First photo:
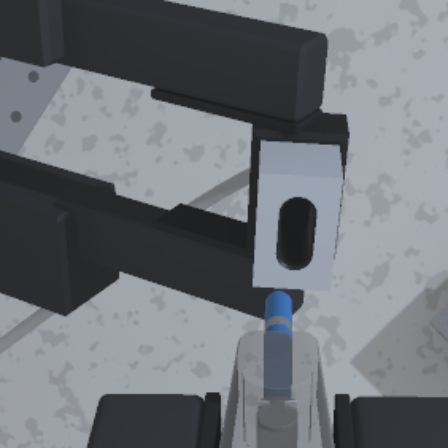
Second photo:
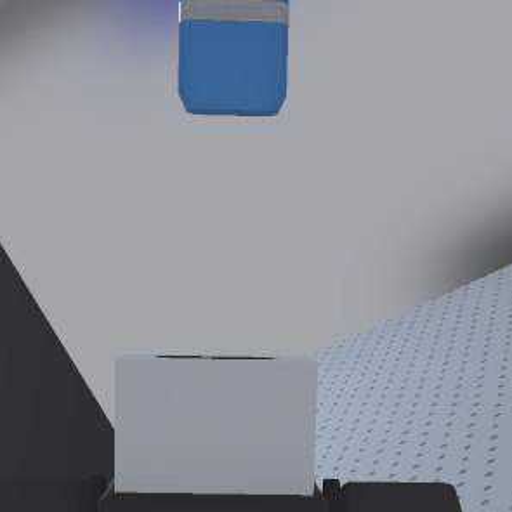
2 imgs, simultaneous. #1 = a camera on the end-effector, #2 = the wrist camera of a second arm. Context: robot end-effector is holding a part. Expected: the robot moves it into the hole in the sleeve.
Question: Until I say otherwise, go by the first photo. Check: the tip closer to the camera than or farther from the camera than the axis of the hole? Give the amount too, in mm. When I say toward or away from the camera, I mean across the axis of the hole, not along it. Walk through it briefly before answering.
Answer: The first photo: tip at (278, 318), hole at (296, 234)
The second photo: tip at (232, 112), hole at (216, 357)
Let g be the gap along the axis, d the offset away from the first photo's camera, and s the offset to the right in the first photo
s ≈ -2.7 mm
In the first photo it looks 11.2 mm out along the axis: 0.45 g + 0.89 d + 0.02 s = 11.2
In the second photo it looks 23.0 mm out along the axis: 1.0 g + 0.04 s = 23.0
Solving: g = 23.1 mm, d = 1.0 mm
So: 1.0 mm farther
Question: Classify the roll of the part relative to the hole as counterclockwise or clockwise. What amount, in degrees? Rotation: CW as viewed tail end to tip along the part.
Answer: 3 deg counterclockwise
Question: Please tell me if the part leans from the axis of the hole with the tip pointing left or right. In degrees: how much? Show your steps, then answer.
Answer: Tip at (278, 318)
20 mm back along its center line: (277, 407)
If it were straight, that would be at (277, 407)
The difference has a component of 0.0 px left
At about 8.38 px/mm, that's 0.0 / 8.38 = 0.0 mm
Its tail end leans asin(0.0 / 20) = 0° that way
So: 0 deg
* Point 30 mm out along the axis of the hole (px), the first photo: (298, 340)
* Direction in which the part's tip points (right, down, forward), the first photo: [0.02, -0.61, 0.79]
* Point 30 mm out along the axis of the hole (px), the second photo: (221, 42)
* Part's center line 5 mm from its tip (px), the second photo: (233, 56)
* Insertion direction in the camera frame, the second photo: [-0.02, 0.98, 0.18]
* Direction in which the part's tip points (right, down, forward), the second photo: [-0.02, 0.98, 0.18]
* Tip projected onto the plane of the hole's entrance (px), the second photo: (227, 358)
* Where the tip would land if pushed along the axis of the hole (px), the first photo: (279, 240)
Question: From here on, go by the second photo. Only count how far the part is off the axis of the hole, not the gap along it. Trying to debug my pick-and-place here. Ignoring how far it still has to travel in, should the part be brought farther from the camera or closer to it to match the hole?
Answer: Farther
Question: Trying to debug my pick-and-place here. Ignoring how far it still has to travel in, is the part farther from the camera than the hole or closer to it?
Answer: Closer
